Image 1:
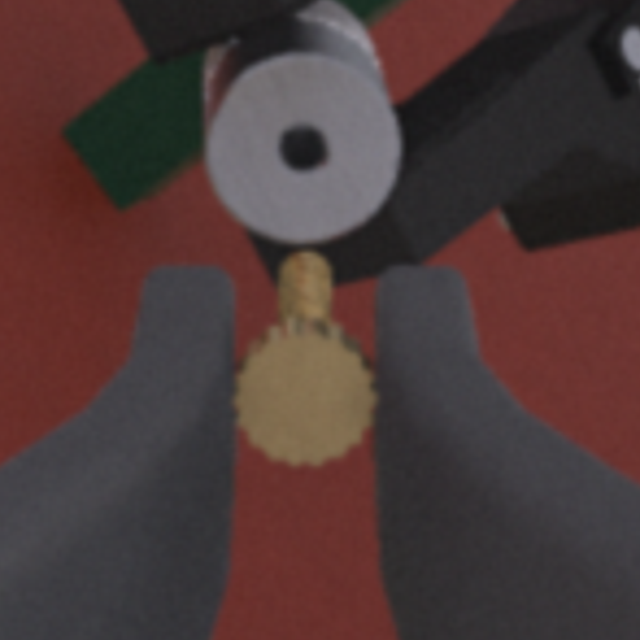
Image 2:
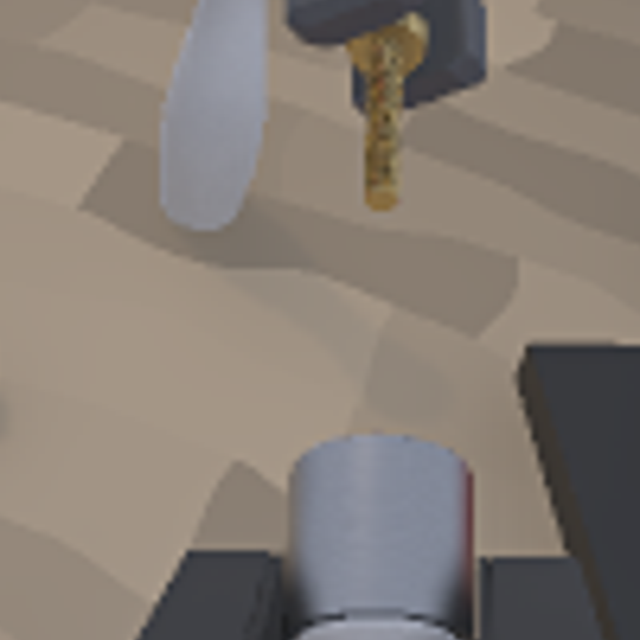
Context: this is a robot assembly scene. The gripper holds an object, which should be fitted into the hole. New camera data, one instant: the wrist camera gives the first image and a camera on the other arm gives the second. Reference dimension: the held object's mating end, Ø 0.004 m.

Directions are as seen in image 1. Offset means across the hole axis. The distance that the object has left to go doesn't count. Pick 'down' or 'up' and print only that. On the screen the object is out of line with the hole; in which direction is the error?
down
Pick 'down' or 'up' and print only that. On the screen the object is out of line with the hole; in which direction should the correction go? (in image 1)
up
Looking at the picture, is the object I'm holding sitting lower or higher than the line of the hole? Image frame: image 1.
lower
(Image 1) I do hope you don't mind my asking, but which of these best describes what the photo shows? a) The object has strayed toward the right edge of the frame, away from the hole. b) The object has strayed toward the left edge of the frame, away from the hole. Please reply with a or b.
b
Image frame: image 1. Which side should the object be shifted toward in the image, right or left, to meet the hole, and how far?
Right, 1.1 mm
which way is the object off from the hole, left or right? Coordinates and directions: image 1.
left
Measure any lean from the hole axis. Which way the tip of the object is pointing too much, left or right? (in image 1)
It points too much to the right.
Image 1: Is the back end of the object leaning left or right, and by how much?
Left, 2°
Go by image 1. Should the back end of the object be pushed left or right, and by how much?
Right, 2°
